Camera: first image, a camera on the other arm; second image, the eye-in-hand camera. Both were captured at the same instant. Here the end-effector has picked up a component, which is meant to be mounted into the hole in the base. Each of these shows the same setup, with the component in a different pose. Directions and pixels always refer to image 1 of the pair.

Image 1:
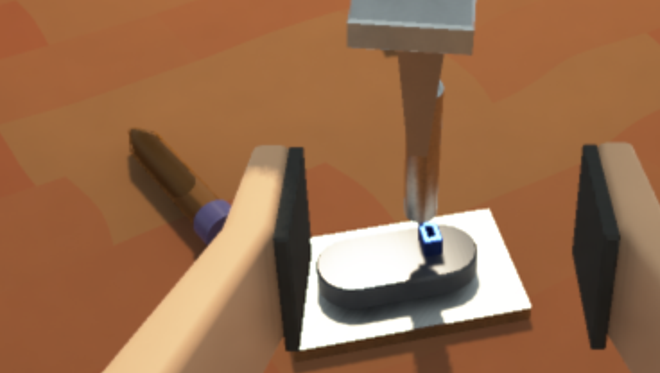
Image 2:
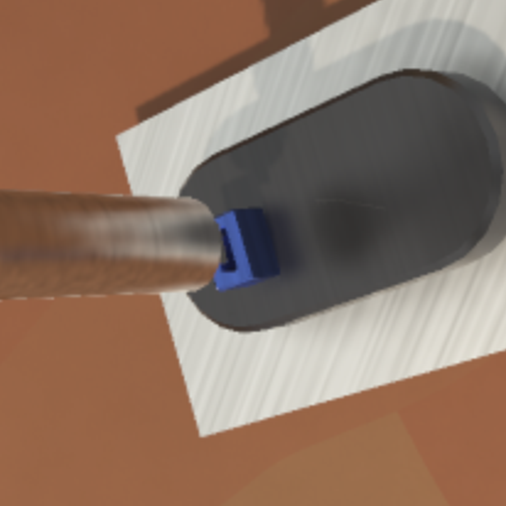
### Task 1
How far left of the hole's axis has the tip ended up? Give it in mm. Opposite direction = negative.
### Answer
3
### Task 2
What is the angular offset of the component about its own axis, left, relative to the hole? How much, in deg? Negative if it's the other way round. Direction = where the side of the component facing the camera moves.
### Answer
1
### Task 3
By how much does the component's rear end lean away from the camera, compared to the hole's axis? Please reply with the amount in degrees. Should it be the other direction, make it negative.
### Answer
-4
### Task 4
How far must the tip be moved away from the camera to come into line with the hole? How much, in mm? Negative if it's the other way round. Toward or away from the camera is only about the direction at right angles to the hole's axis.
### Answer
1
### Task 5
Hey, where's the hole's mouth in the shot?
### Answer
[430, 231]

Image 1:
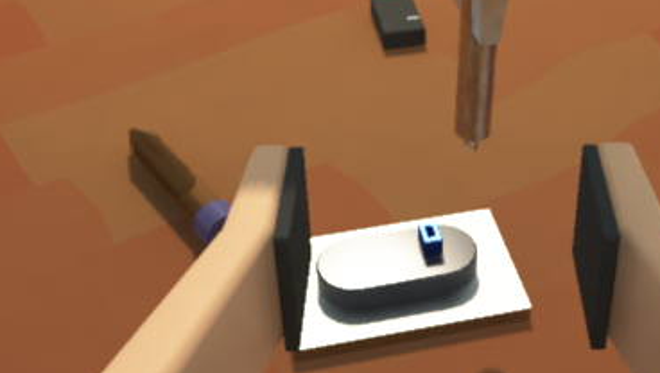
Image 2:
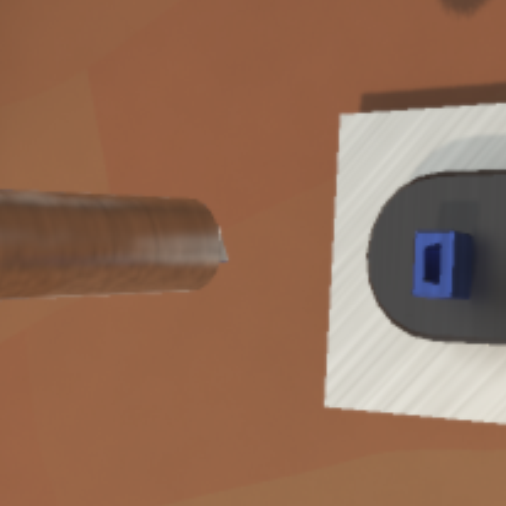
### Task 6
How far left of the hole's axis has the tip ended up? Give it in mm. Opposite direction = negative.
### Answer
-11
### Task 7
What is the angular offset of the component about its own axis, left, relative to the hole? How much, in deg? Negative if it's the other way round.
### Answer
-20
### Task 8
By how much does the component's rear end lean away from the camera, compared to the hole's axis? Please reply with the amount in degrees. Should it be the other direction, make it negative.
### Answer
6
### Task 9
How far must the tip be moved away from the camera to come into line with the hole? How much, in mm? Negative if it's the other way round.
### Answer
-3
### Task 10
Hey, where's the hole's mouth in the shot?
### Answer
[430, 231]

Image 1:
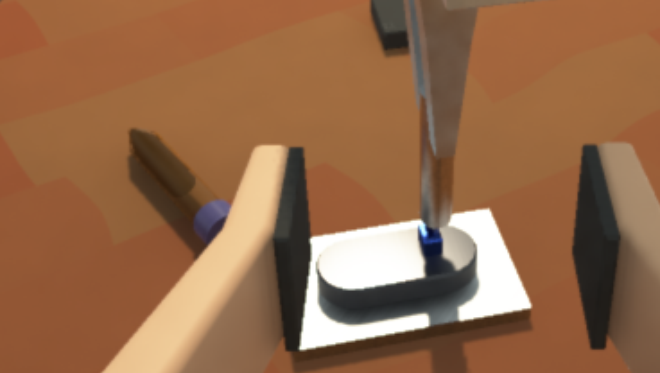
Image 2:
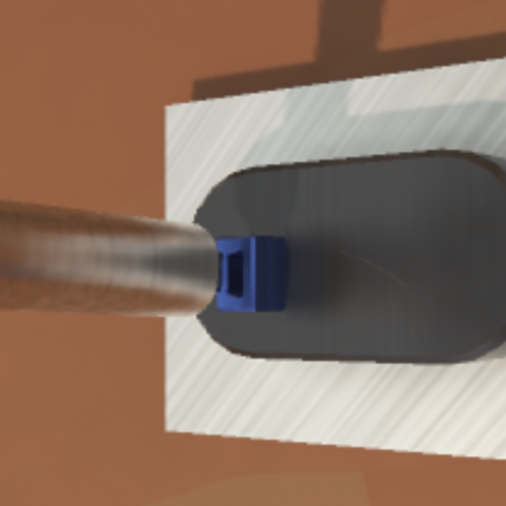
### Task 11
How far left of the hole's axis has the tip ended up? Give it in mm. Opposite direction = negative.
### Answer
-1
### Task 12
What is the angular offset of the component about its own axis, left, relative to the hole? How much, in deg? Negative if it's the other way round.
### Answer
2
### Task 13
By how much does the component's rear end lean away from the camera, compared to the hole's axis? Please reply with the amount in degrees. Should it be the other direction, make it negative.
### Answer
-2
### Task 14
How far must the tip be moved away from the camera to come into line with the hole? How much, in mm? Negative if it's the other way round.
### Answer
0
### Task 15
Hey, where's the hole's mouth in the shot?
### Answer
[430, 231]

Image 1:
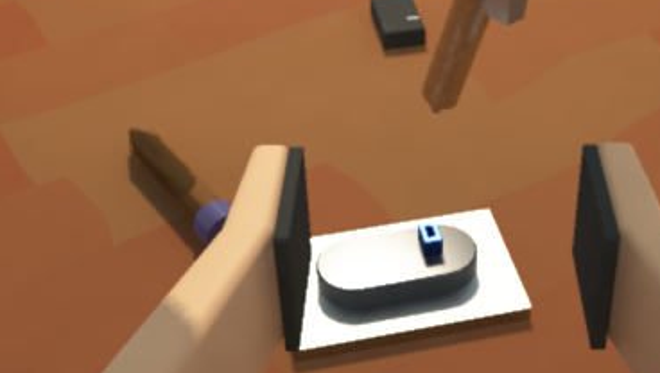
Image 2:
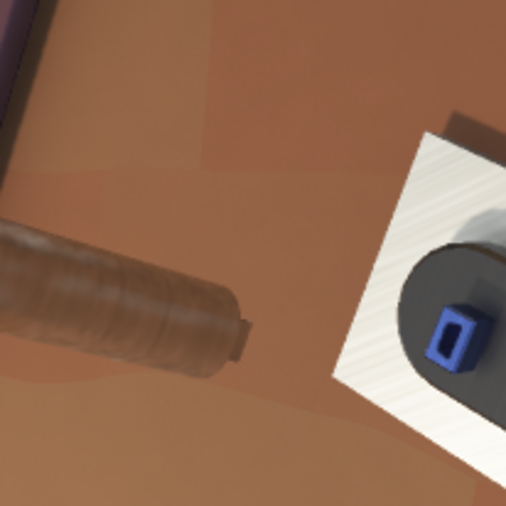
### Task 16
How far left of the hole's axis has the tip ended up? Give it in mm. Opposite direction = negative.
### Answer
-1
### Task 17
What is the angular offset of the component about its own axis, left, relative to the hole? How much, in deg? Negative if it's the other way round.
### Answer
-10
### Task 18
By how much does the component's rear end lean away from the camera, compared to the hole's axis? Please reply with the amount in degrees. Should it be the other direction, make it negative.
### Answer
-7
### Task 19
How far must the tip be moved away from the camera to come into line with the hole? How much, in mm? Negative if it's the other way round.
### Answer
3
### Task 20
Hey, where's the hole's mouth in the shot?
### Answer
[430, 231]

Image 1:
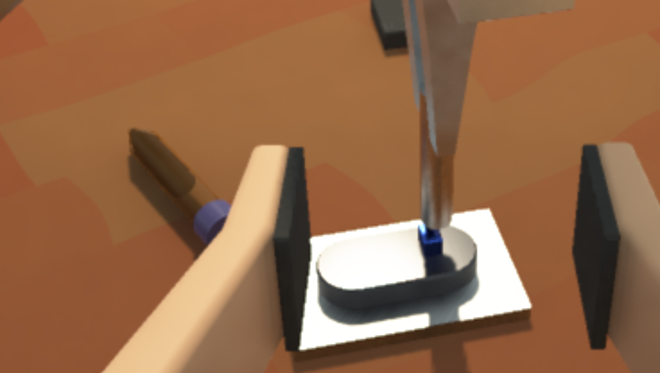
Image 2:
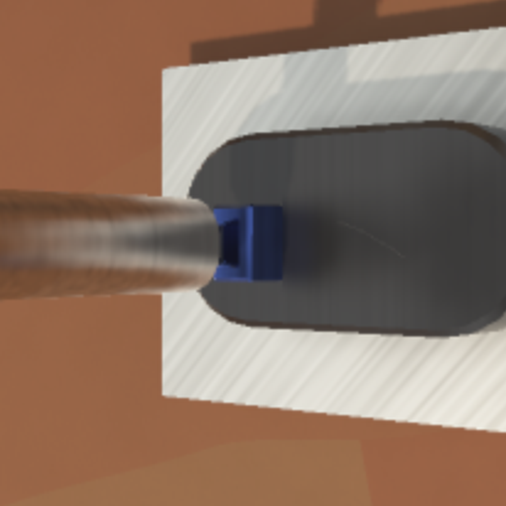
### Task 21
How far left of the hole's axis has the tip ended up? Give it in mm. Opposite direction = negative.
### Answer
-2
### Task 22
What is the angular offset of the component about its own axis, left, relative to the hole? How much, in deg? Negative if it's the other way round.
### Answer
0
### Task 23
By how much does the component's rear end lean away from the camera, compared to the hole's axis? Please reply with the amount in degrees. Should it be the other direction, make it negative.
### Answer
0
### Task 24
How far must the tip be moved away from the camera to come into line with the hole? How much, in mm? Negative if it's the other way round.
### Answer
-1
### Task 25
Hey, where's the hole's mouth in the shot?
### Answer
[430, 231]
